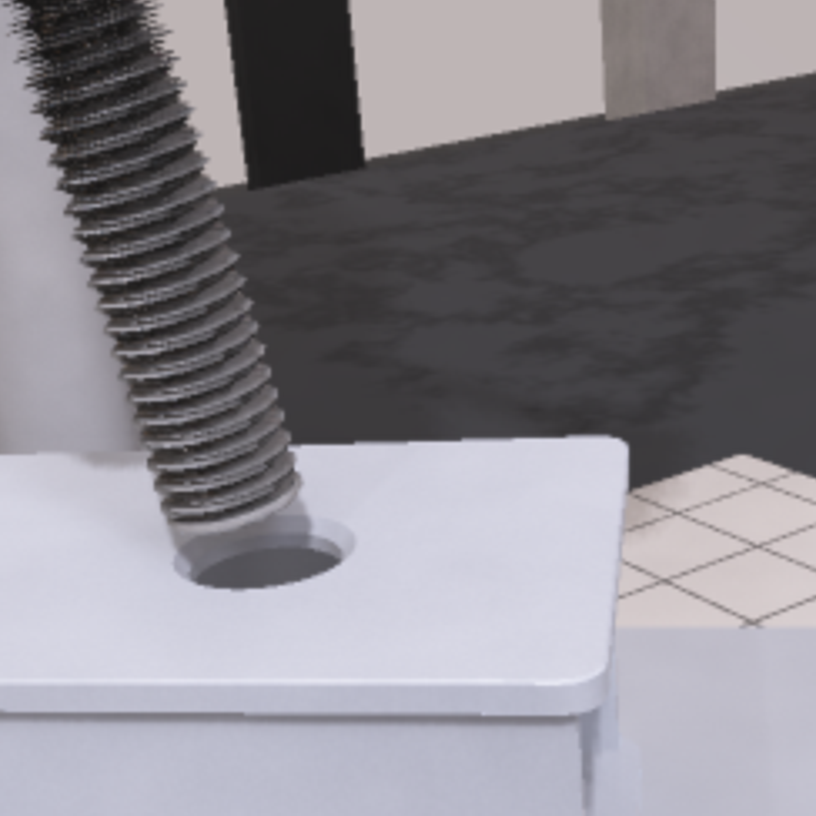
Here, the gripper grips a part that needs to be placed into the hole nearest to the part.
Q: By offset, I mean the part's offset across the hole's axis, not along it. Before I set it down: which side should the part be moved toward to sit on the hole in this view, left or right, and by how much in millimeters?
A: Right, 3.1 millimeters
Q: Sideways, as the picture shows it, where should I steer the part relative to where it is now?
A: Further right
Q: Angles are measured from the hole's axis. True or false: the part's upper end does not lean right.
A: true
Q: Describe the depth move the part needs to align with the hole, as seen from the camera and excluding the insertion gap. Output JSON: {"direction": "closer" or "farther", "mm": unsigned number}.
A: {"direction": "closer", "mm": 1.9}
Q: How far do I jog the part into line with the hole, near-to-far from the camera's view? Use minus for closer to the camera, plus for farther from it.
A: -1.9 mm
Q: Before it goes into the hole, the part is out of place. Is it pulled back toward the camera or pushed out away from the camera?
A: Pushed out
